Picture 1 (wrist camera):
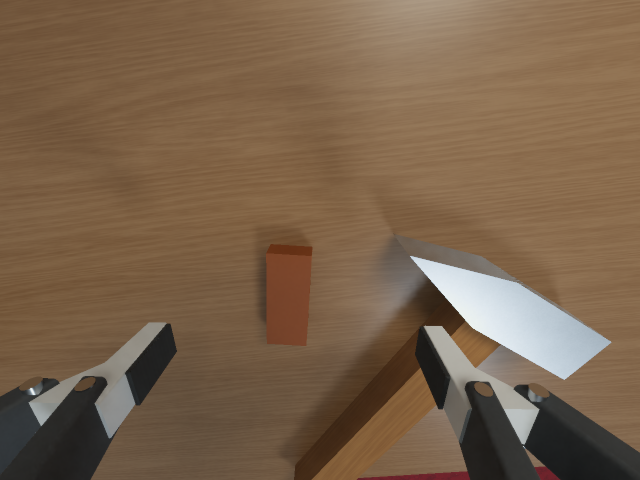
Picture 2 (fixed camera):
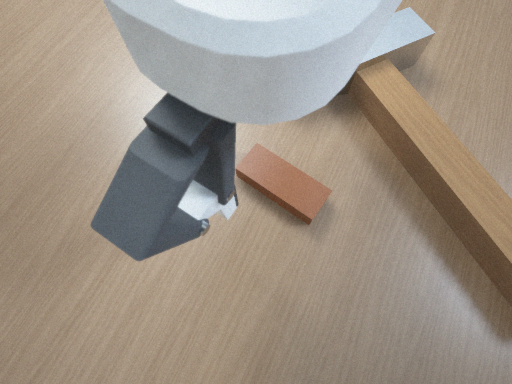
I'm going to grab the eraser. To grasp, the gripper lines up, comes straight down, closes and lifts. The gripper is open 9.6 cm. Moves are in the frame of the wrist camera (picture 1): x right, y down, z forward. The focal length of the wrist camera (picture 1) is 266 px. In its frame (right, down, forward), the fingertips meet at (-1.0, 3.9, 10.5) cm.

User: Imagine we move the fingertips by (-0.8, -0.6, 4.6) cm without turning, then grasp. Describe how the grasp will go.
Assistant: It's held firmly, and lifts cleanly.

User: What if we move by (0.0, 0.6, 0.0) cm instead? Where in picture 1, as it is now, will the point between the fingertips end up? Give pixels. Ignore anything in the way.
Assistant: (295, 352)

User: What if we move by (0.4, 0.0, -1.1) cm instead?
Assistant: (303, 349)

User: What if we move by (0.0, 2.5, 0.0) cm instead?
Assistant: (295, 401)
